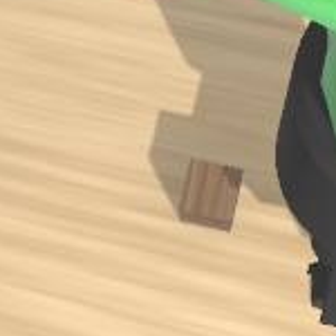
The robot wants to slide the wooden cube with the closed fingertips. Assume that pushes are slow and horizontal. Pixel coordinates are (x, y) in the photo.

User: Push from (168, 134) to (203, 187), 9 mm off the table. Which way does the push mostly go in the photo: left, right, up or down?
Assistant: down

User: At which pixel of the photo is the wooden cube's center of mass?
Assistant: (210, 195)

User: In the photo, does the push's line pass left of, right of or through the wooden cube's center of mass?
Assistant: Through it

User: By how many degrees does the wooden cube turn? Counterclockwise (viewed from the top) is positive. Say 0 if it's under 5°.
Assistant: 0
